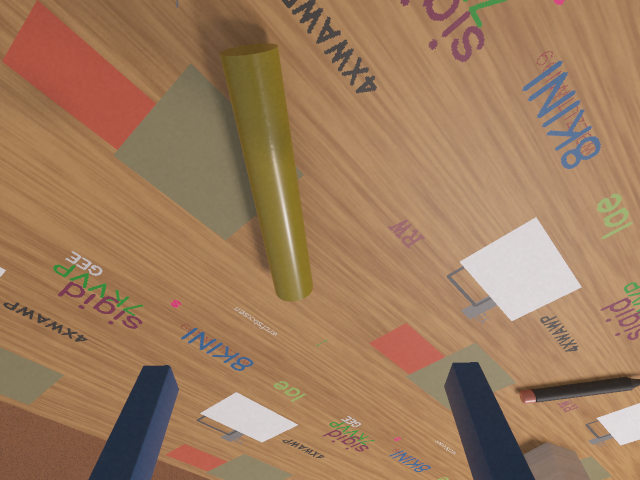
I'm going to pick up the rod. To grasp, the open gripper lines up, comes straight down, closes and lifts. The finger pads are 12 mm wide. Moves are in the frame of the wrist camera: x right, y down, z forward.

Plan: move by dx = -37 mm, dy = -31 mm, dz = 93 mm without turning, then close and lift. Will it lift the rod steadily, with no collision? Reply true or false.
true

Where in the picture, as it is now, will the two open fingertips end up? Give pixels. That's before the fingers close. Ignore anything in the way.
(174, 252) and (316, 252)

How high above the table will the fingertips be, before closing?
8 mm
